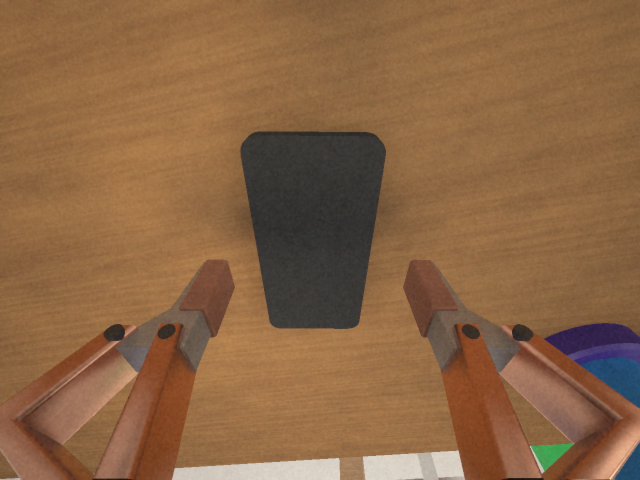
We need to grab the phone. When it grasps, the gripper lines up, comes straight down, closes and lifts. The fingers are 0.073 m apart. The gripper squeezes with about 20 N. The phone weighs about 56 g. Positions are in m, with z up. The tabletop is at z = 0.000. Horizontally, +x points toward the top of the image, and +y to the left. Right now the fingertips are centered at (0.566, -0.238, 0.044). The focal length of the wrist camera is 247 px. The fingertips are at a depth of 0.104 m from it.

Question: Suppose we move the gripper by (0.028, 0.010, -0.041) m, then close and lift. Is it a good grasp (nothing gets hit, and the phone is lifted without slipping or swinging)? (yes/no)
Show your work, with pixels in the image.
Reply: Open fingertips: (223, 173) and (373, 173)
Their height above the table: 0.003 m
Way in: a finger hits the phone at (375, 192).
Answer: no
